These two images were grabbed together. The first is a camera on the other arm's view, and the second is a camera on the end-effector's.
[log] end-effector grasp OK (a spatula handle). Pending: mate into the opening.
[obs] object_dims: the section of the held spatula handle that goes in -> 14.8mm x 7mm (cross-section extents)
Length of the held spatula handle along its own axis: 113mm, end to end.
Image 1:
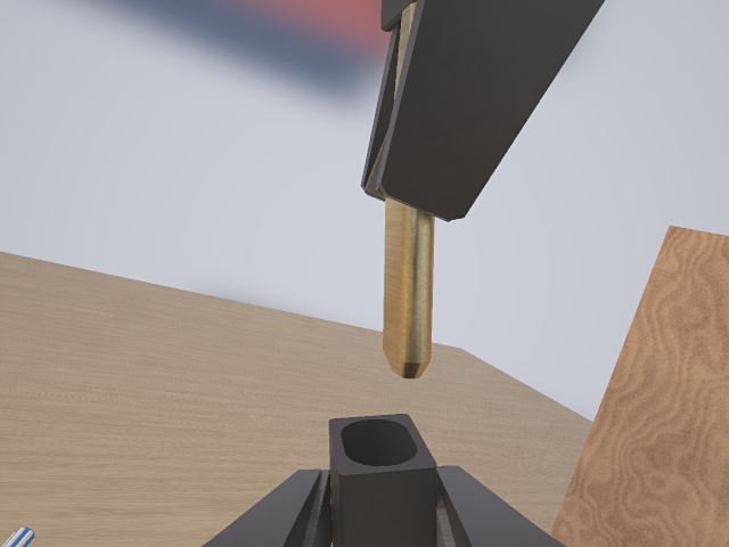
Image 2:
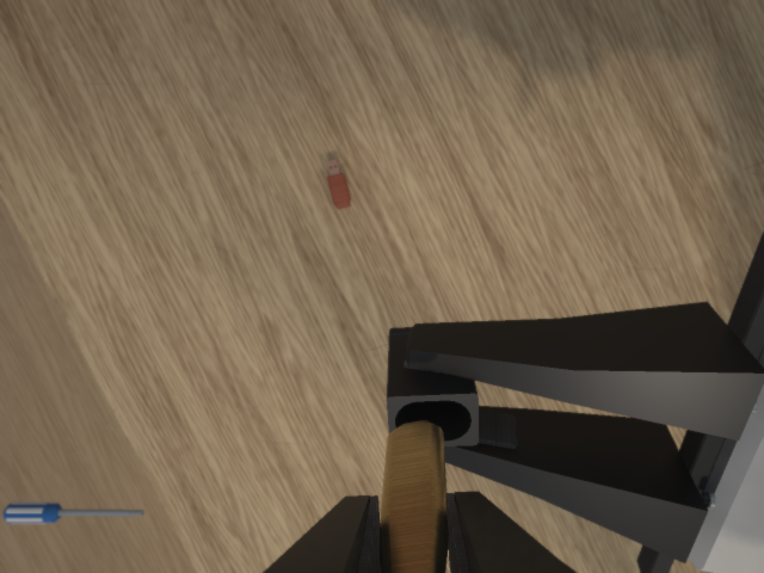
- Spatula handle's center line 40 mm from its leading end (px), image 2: x=413, y=547

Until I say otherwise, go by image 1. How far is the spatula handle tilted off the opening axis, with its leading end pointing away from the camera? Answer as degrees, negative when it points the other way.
-2

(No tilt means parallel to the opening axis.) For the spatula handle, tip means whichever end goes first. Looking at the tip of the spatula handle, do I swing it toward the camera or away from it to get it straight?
Away
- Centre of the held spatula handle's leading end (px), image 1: x=405, y=372
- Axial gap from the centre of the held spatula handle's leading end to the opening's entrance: 12 mm
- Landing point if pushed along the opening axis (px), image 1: x=406, y=427
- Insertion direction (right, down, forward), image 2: [0.03, -0.40, 0.92]
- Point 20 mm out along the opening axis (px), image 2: x=437, y=469

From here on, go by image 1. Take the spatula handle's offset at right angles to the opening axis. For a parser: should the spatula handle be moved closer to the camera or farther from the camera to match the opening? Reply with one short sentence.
It should be moved closer to the camera.
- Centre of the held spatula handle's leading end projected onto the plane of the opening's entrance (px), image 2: x=414, y=402
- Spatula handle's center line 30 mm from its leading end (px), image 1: x=408, y=228
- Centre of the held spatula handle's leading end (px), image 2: x=415, y=428
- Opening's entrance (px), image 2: x=433, y=421
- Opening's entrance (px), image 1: x=377, y=440

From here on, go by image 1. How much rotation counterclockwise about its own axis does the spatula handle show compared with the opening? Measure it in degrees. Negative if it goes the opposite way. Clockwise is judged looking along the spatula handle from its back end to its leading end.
11

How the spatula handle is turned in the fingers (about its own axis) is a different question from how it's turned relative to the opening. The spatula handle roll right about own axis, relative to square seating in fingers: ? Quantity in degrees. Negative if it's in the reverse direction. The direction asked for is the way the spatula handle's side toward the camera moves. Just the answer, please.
11

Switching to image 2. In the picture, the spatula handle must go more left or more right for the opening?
More right

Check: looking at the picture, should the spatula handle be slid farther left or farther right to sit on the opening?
Farther right

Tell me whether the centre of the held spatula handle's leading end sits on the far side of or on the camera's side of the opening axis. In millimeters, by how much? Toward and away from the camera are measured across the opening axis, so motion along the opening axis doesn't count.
Camera's side, 7 mm

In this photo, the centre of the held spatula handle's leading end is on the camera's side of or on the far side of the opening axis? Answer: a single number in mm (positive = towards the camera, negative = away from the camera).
7
